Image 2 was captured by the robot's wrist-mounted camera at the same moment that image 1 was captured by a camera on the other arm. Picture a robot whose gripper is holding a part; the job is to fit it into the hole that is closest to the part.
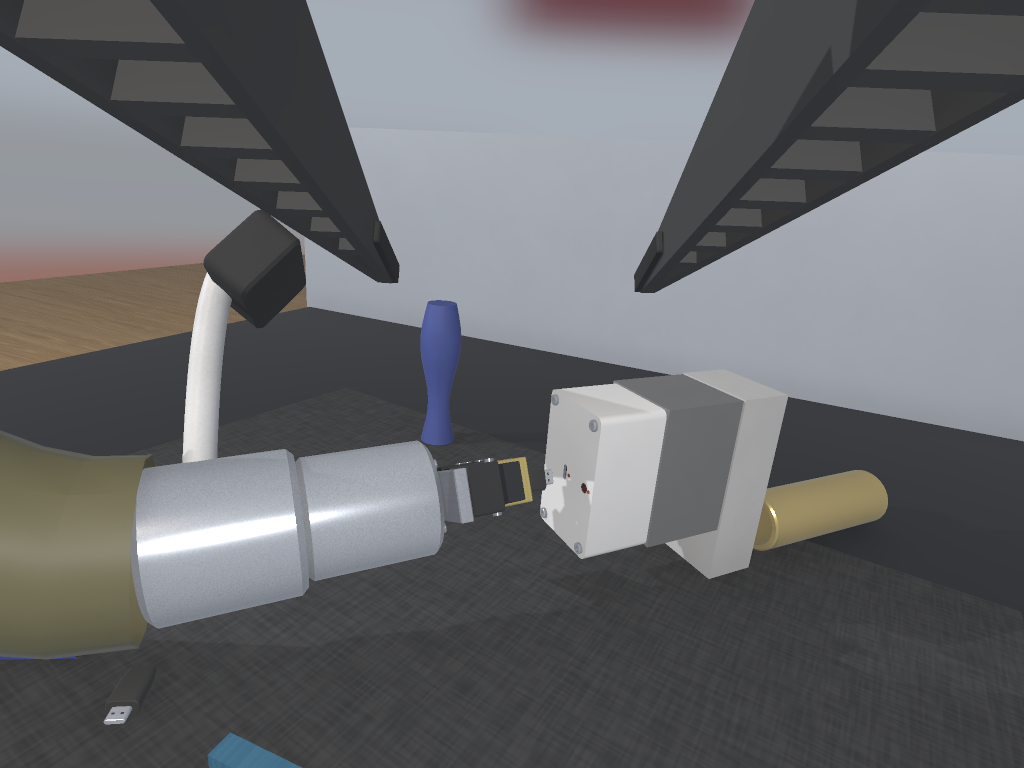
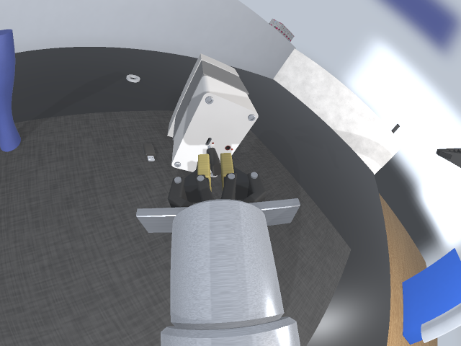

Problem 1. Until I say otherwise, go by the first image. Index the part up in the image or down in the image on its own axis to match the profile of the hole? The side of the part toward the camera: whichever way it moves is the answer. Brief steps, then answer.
Across its tip, its midline runs from [550, 469] to [552, 483]
Matched to the hole, that would run from [553, 469] to [550, 483]
So it's rolled about 28° up in the image
=> Down
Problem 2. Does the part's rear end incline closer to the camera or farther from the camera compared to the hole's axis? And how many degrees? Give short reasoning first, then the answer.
Tip at [551, 476]
10 mm back along its center line: [537, 478]
If it were straight, that would be at [535, 479]
The difference has a component of 1.2 px closer to the camera
At about 0.83 px/mm, that's 1.2 / 0.83 = 1.4 mm
Its rear end leans asin(1.4 / 10) = 8° that way, so its tip points farther from the camera
=> Closer, 8 degrees
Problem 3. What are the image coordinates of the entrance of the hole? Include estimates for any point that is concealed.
[565, 471]
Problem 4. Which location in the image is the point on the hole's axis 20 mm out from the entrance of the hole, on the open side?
[533, 477]
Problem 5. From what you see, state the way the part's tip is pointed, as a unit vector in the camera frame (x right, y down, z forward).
[0.83, -0.02, 0.56]
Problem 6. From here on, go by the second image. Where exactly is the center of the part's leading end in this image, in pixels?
[209, 149]
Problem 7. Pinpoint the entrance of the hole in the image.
[208, 141]
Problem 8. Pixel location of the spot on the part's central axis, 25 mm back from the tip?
[216, 168]
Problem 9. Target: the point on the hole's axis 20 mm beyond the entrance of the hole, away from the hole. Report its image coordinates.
[210, 156]
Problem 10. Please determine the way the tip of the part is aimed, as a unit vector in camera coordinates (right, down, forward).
[-0.29, -0.68, 0.67]
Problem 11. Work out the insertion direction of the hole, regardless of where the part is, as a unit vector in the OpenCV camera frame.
[-0.16, -0.73, 0.67]
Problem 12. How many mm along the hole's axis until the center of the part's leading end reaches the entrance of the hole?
8.8 mm
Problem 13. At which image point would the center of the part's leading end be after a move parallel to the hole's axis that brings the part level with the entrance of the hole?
[208, 142]
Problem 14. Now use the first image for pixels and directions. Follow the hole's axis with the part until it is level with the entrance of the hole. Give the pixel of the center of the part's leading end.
[565, 474]
